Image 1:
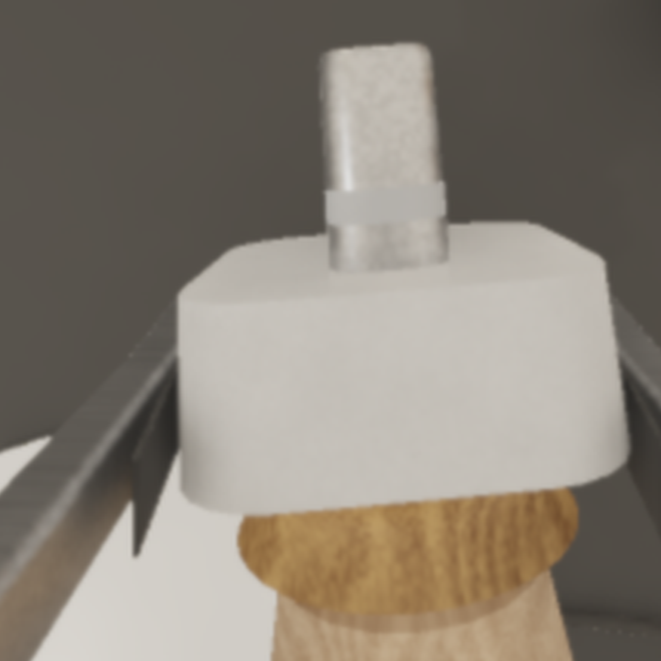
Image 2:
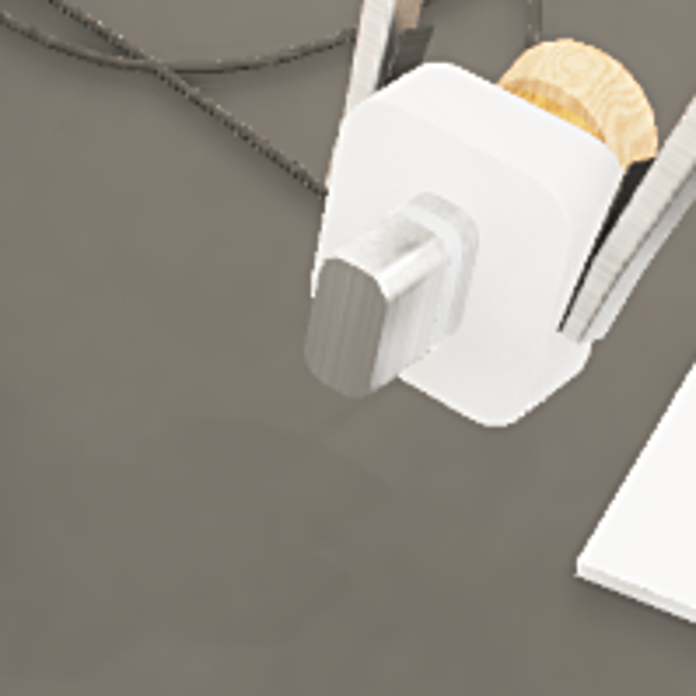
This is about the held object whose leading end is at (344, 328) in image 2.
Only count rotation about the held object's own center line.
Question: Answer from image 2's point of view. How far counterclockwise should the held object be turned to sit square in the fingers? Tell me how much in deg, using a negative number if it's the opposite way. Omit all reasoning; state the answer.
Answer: -0.7
